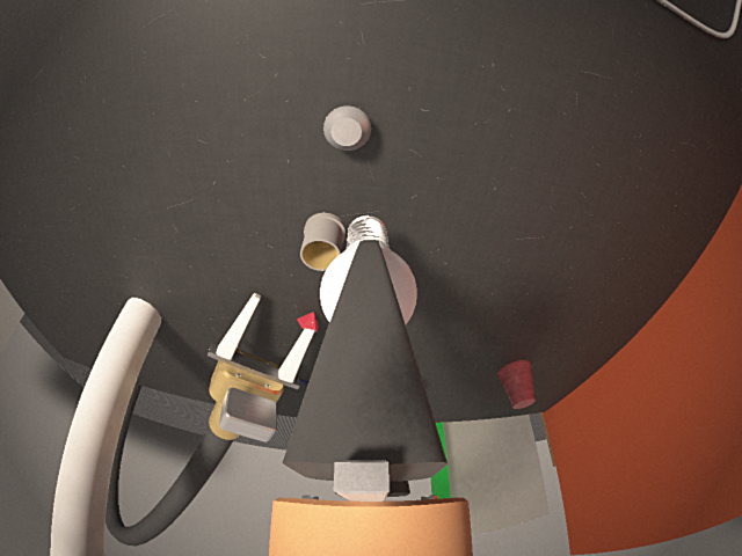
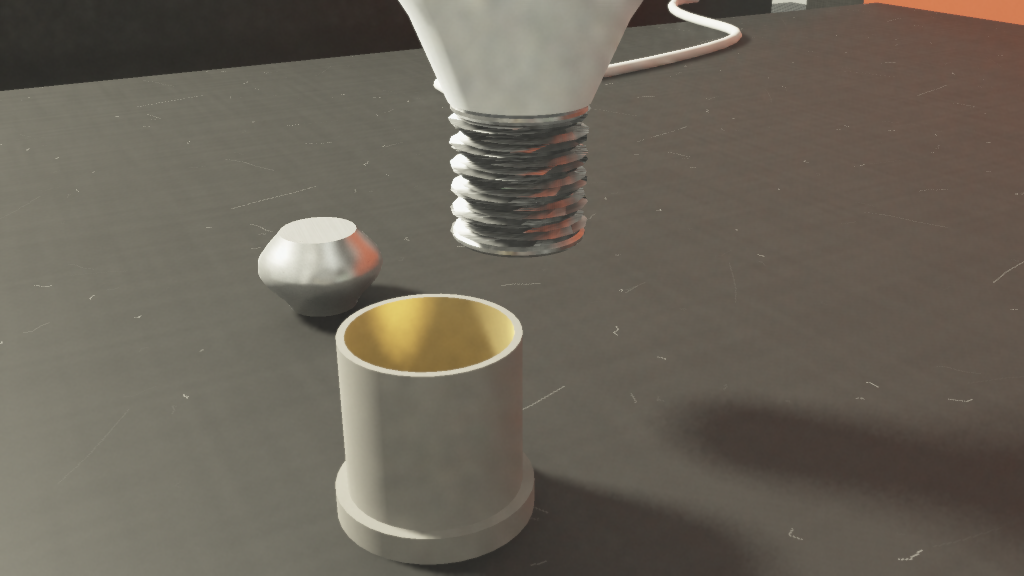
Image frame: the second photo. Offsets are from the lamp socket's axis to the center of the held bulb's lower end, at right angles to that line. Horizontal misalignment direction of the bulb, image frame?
right
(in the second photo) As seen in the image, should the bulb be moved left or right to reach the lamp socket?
Left
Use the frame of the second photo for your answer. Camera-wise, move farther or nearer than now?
Nearer
